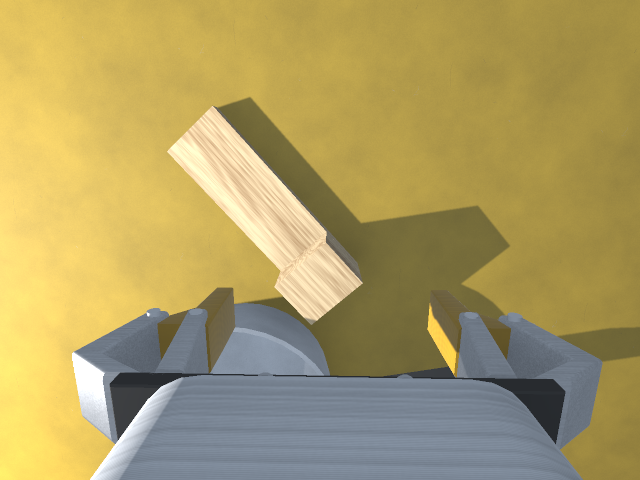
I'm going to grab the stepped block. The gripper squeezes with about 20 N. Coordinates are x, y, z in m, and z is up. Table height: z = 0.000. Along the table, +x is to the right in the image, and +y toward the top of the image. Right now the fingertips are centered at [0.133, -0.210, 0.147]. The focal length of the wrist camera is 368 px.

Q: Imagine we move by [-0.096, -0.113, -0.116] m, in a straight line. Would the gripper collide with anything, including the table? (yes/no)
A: yes
